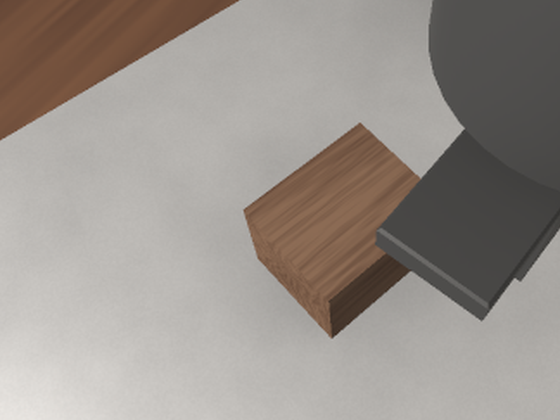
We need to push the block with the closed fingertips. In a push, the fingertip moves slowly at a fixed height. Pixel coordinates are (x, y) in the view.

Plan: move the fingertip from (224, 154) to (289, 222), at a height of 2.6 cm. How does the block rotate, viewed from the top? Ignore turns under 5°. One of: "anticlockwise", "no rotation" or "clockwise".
anticlockwise
